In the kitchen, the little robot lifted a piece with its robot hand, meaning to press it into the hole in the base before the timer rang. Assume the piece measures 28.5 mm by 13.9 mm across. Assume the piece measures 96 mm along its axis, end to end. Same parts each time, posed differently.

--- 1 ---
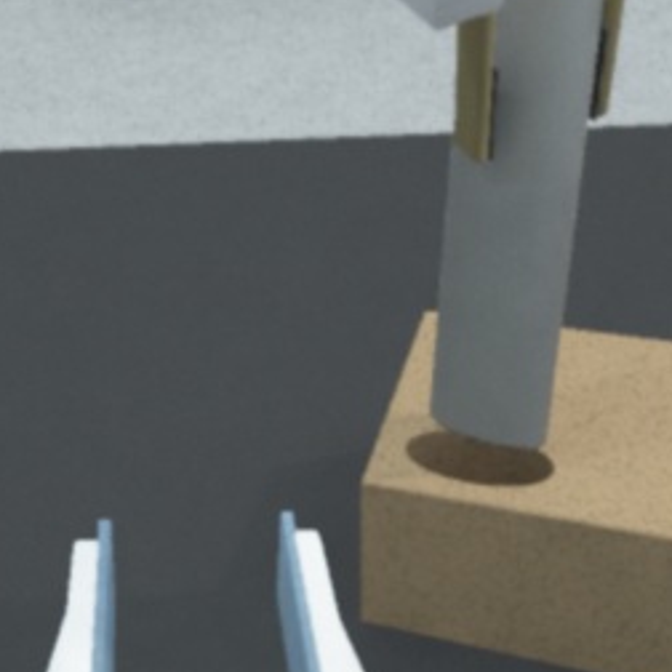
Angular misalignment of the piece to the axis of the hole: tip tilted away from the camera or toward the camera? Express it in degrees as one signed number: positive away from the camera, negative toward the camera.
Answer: -16
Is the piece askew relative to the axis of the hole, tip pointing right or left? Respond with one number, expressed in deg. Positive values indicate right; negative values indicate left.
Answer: -1
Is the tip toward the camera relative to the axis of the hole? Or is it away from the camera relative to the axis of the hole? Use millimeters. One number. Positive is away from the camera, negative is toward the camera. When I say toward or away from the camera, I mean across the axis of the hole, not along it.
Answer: 6.6
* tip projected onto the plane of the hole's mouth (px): (484, 439)
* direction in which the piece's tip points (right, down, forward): [-0.02, 0.94, 0.33]

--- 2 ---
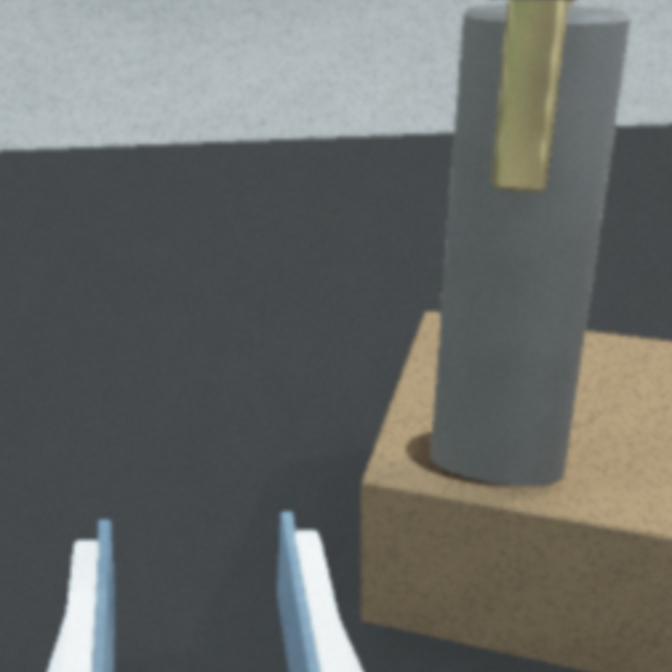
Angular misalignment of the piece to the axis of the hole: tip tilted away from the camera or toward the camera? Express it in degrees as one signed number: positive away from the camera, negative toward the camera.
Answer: -8
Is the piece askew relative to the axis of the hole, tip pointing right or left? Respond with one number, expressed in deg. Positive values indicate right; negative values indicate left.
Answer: -1
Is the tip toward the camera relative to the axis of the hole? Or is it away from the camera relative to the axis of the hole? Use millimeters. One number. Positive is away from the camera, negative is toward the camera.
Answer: -4.5
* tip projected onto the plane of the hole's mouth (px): (495, 473)
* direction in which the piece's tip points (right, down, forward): [0.02, 0.89, 0.45]
